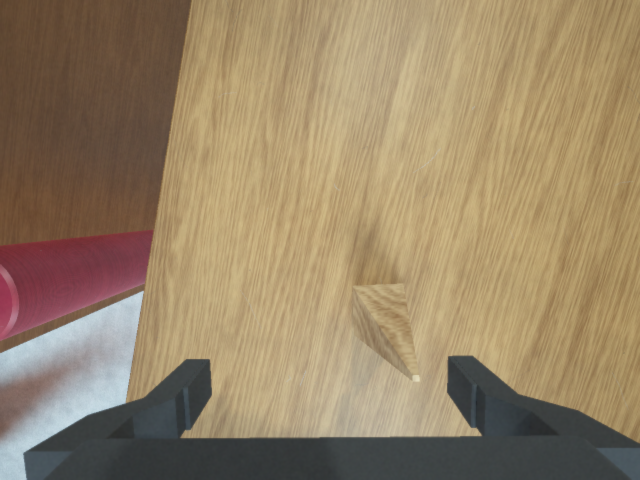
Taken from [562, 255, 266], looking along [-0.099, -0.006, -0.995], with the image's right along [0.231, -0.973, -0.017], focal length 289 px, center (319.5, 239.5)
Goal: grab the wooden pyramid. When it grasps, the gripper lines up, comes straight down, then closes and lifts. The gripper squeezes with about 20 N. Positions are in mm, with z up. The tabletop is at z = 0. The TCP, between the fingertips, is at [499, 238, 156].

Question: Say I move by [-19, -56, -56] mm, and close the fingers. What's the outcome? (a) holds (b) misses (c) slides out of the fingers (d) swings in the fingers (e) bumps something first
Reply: a

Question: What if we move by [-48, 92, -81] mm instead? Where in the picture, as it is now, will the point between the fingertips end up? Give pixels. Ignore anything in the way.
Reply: [182, 343]
